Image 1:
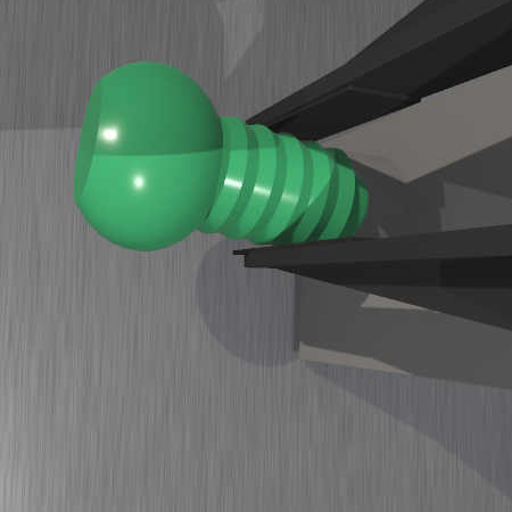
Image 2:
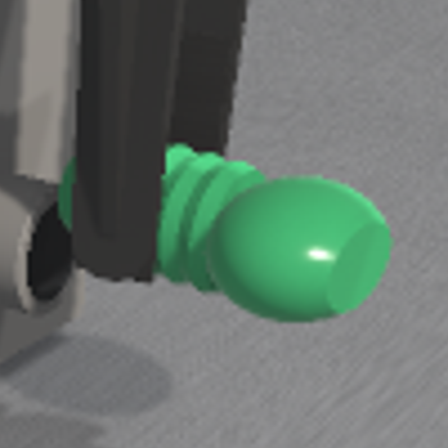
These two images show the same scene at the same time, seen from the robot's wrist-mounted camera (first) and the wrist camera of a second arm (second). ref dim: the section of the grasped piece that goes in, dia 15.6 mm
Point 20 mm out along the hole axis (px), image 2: (150, 276)
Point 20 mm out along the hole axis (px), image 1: (246, 190)
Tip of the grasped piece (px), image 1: (343, 208)
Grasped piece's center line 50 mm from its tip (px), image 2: (330, 258)
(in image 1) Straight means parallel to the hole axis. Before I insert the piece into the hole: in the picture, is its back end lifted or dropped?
Lifted
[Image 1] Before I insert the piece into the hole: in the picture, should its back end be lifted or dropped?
Dropped
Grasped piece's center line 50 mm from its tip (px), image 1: (116, 149)
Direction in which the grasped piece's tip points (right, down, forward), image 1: [0.91, 0.17, 0.38]
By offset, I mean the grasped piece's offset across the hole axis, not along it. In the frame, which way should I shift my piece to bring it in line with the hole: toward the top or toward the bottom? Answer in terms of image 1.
top
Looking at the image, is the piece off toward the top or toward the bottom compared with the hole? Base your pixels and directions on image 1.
It's off toward the bottom of the image.
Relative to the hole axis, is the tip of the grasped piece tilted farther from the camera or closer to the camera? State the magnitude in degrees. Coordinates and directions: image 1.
Closer, 2°
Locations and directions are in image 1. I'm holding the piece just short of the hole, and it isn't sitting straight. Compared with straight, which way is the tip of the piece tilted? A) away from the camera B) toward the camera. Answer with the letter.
B
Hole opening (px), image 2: (53, 251)
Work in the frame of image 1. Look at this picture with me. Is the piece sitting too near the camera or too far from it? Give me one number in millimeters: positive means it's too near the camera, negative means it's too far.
+12.1 mm
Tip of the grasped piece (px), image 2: (82, 187)
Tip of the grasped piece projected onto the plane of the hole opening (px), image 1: (355, 210)
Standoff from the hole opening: 3.1 mm
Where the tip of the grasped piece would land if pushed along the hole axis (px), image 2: (68, 184)
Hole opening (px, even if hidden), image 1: (322, 200)
